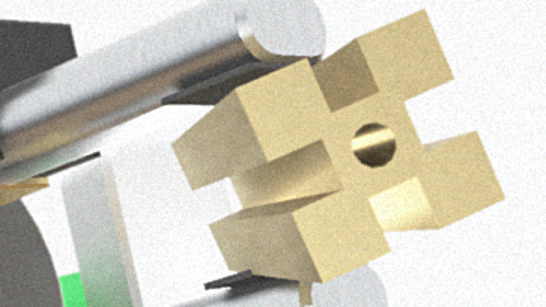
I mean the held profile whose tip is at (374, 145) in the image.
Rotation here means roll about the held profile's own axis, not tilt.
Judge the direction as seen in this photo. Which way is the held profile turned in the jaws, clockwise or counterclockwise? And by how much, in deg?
counterclockwise, 13°
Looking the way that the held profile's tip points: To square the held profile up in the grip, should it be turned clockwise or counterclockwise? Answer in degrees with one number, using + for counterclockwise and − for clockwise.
+13
